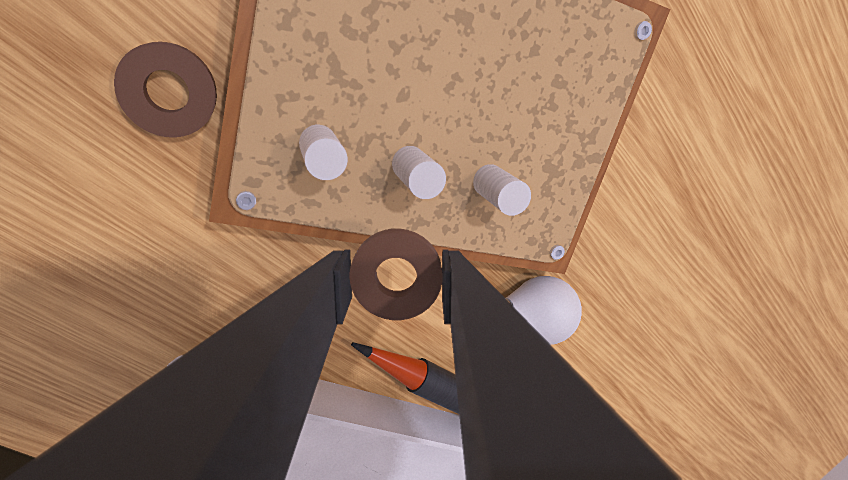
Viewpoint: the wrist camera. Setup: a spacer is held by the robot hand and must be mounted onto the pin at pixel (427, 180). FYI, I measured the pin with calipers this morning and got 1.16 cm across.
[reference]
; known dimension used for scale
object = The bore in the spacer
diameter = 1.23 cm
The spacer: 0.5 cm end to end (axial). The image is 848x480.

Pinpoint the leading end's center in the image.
(397, 271)

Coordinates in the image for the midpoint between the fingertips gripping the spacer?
(396, 273)

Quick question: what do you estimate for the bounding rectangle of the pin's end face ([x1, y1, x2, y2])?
[408, 161, 445, 199]

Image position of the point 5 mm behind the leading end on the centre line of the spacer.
(396, 277)

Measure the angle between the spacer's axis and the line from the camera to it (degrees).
20

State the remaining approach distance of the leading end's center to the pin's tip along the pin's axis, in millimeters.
6 mm

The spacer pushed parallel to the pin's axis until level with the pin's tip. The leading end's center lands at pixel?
(392, 262)

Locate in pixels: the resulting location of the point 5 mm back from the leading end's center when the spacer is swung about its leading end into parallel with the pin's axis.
(401, 279)

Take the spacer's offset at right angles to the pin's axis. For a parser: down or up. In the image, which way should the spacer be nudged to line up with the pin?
up

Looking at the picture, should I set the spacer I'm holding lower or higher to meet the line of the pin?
higher

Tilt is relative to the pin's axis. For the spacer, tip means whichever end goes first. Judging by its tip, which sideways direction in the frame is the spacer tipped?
Right

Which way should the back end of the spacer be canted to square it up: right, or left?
It should be canted right.

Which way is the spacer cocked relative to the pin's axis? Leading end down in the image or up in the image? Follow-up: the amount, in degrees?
8° down

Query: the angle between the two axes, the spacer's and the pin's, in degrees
18
